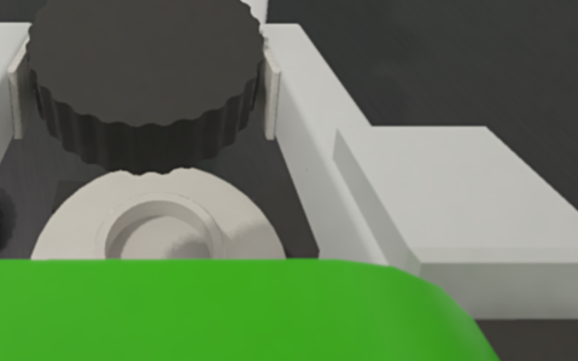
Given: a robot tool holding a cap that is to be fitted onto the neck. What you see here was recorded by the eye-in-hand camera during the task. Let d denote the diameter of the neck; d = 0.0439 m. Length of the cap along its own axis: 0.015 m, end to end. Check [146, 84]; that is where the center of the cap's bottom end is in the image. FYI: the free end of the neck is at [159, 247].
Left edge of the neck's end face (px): [95, 248]
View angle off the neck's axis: 27.4°
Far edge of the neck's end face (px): [158, 192]
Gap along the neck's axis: 81.7 mm
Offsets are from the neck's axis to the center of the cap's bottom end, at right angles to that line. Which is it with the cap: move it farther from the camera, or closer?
Move it farther from the camera, 2.7 mm.
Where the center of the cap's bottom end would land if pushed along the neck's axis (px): [148, 255]
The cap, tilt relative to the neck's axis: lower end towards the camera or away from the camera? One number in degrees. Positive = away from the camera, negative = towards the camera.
0.0
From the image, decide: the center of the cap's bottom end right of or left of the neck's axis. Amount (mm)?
Left, 3.4 mm
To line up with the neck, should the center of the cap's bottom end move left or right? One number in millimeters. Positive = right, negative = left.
3.4
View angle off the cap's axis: 43.0°
